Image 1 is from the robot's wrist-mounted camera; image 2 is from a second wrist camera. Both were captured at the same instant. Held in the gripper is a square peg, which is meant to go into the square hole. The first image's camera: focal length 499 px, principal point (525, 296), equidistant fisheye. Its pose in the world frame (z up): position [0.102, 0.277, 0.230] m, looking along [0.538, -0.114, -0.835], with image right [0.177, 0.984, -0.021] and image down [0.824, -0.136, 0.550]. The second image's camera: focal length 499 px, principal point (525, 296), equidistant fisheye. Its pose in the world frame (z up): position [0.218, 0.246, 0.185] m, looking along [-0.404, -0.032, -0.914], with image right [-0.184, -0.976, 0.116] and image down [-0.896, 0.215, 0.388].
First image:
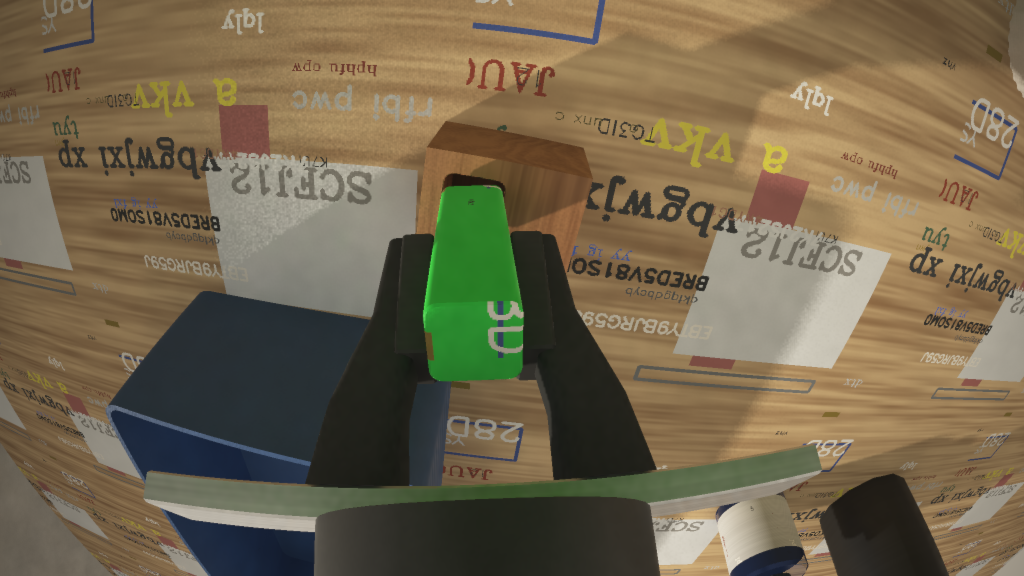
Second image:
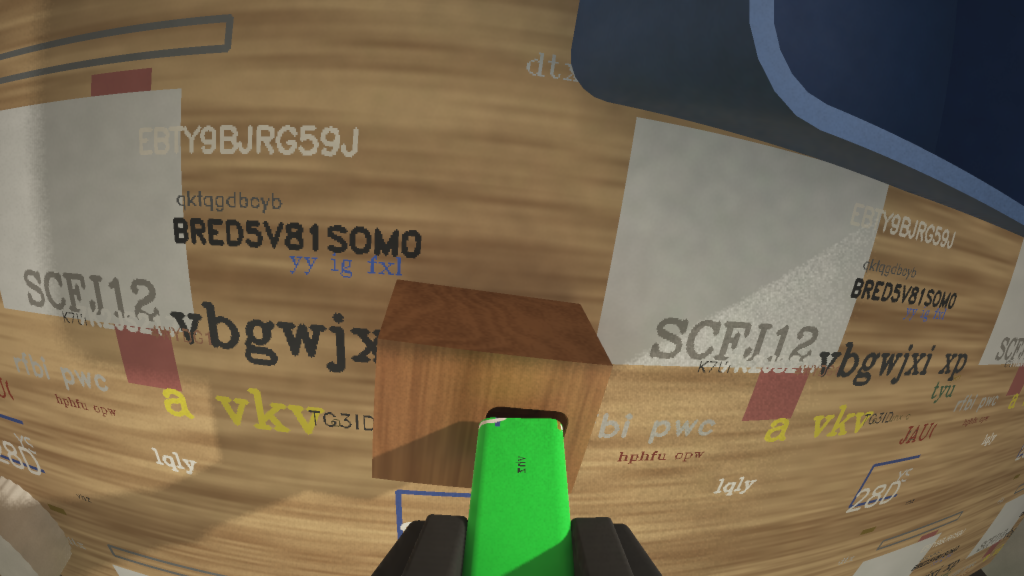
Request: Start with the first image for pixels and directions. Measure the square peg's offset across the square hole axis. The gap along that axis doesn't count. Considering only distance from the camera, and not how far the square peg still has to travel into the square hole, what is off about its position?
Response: It is too far from the camera
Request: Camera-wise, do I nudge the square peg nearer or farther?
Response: nearer
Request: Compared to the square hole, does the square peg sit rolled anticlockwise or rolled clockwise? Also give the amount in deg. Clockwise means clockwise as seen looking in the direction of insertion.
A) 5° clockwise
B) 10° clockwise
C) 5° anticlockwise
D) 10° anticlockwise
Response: D
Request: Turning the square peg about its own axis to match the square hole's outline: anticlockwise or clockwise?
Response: Clockwise
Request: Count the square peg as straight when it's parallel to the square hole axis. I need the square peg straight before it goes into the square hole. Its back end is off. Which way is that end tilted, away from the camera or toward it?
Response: Toward the camera.
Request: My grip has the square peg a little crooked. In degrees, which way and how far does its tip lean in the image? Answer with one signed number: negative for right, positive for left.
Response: 6°
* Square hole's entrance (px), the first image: (471, 205)
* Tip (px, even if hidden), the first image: (472, 213)
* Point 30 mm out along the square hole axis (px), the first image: (455, 258)
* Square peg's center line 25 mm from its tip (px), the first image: (472, 254)
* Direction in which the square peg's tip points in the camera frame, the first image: [-0.10, -0.51, 0.85]
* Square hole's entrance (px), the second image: (521, 442)
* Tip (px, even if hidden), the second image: (520, 447)
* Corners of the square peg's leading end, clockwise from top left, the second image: (480, 417), (560, 418), (556, 474), (483, 472)
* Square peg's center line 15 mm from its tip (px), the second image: (519, 503)
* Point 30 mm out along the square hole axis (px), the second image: (542, 557)
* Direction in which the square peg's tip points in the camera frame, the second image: [0.00, -0.43, 0.90]
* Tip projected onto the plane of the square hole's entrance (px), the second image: (518, 438)
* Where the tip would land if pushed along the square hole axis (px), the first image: (473, 209)
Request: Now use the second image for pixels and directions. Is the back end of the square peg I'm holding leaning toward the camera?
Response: No.
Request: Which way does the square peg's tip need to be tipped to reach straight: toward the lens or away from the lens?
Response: Away from the lens, by 2°.
